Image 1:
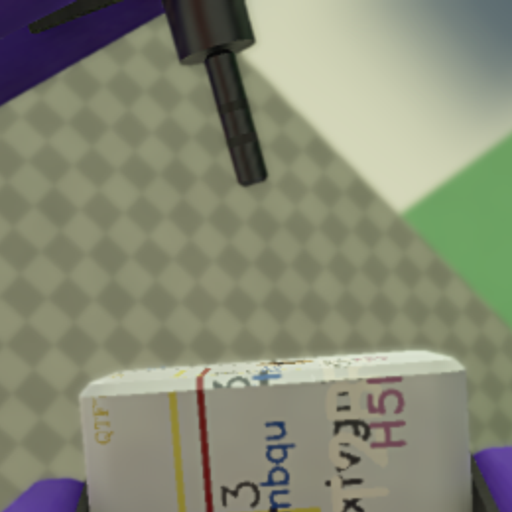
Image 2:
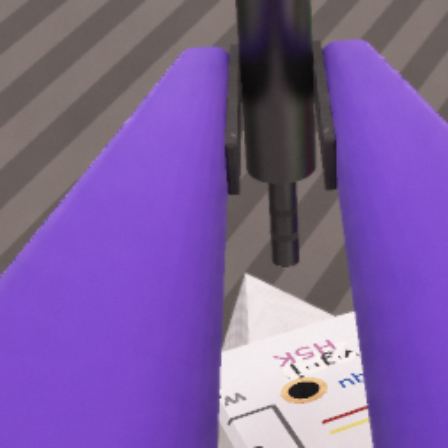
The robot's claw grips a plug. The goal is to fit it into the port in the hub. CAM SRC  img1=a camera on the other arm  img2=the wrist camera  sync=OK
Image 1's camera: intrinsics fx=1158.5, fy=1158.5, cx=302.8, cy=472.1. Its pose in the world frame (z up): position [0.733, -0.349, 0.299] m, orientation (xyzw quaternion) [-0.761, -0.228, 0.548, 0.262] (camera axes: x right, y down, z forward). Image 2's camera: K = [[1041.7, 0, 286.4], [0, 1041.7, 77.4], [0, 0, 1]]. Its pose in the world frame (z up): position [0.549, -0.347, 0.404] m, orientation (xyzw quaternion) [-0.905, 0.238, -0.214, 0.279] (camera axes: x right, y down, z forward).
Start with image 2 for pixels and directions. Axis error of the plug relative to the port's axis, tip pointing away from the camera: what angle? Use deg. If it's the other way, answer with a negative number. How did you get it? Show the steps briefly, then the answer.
If it were straight, the plug would be seen about 66° from end-on
It's seen about 56° from end-on
Its tail end leans 66 - 56 = 10° toward the camera, so its tip points away from the camera
So: 10
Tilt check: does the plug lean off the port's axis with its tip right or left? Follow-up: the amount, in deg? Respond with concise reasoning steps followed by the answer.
Tip at (286, 262)
30 mm back along its center line: (275, 44)
If it were straight, that would be at (248, 33)
The difference has a component of 24.1 px right
At about 8.52 px/mm, that's 24.1 / 8.52 = 2.8 mm
Its tail end leans asin(2.8 / 30) = 5° that way, so its tip points left
So: 5° left
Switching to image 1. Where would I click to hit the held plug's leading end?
(254, 184)
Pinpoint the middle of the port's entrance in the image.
(284, 363)
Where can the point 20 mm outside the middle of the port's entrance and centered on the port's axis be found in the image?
(271, 176)
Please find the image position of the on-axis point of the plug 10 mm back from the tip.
(228, 91)
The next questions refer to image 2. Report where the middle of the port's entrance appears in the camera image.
(303, 390)
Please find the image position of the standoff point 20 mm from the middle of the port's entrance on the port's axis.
(281, 252)
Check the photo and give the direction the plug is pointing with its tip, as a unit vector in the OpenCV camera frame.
[0.04, 0.91, 0.41]
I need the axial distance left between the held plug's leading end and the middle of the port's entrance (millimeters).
19.3
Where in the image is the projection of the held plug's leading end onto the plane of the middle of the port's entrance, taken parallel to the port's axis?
(308, 397)
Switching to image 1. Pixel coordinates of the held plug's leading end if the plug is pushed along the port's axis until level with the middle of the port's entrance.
(267, 364)
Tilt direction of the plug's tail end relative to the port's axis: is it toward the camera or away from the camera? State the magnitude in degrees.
2° toward
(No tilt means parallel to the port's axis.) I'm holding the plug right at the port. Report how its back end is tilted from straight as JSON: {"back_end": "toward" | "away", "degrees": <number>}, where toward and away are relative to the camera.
{"back_end": "toward", "degrees": 2}
